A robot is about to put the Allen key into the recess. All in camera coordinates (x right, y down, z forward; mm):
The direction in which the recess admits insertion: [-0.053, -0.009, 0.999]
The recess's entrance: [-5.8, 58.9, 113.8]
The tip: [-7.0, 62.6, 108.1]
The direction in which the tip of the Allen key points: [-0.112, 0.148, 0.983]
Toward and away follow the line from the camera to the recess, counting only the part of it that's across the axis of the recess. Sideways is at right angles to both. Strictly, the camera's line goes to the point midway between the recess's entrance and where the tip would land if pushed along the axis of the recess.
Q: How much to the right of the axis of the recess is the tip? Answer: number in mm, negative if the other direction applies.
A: -1.4
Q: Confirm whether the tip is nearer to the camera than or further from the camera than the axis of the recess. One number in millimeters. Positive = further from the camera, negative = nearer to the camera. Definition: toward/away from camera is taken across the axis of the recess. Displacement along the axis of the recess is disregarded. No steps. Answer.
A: 3.7
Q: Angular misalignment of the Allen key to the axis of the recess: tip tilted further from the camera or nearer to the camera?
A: Further
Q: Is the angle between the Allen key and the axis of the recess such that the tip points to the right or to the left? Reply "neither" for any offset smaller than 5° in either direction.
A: neither
